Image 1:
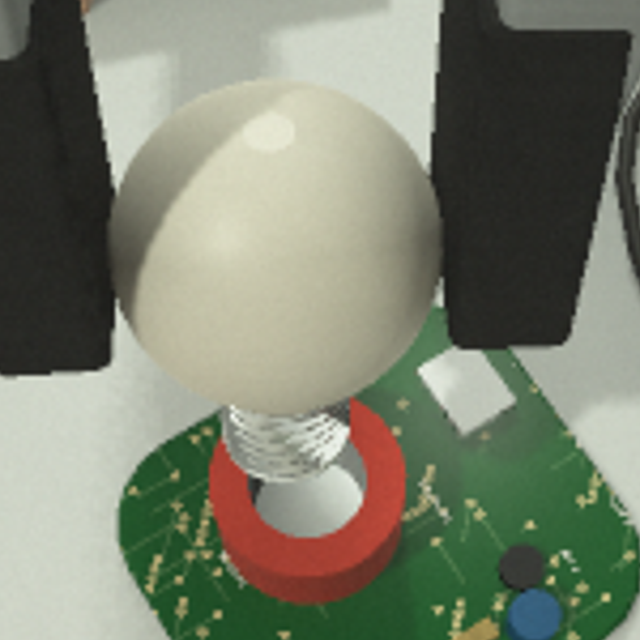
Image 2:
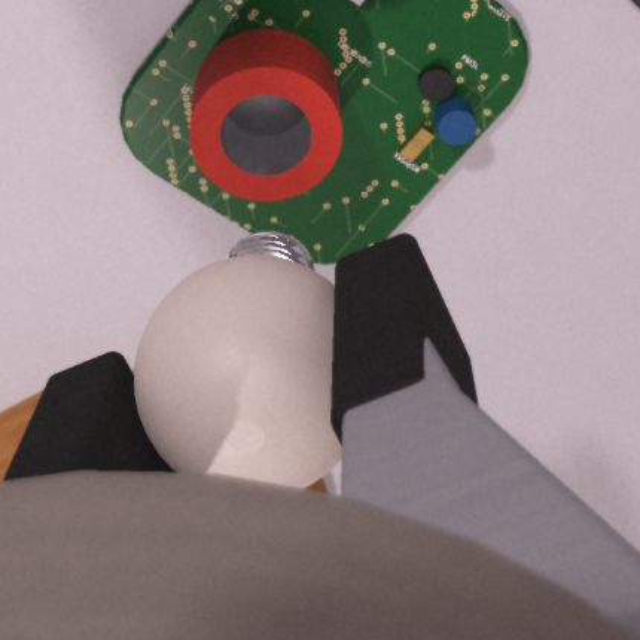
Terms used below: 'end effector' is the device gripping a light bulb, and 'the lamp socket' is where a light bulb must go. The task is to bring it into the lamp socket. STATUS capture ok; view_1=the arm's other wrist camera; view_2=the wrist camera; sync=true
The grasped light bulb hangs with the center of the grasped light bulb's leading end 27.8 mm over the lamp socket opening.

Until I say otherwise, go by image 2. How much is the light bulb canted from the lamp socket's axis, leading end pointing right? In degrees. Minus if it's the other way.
4

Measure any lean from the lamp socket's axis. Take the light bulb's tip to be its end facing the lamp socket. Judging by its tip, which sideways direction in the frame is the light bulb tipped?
Right

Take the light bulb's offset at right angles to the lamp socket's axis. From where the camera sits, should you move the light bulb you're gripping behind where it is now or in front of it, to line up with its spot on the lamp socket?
In front

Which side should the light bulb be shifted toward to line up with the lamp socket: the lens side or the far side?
the lens side

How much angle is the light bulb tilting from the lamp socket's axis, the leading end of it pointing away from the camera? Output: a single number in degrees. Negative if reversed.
11

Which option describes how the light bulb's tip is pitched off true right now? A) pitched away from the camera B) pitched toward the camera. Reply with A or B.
A
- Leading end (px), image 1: (285, 430)
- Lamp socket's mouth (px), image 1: (307, 480)
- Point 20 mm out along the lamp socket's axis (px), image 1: (301, 416)
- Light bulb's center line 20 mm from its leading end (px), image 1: (278, 301)
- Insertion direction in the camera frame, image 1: [0.03, 0.32, 0.95]
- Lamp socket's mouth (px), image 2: (266, 135)
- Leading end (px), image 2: (269, 272)
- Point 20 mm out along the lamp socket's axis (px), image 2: (265, 209)
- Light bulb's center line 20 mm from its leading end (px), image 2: (259, 344)
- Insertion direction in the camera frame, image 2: [-0.06, -0.45, 0.89]
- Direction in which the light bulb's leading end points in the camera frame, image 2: [0.00, -0.28, 0.96]
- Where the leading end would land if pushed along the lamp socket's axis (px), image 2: (269, 162)
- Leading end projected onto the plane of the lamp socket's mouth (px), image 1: (296, 518)
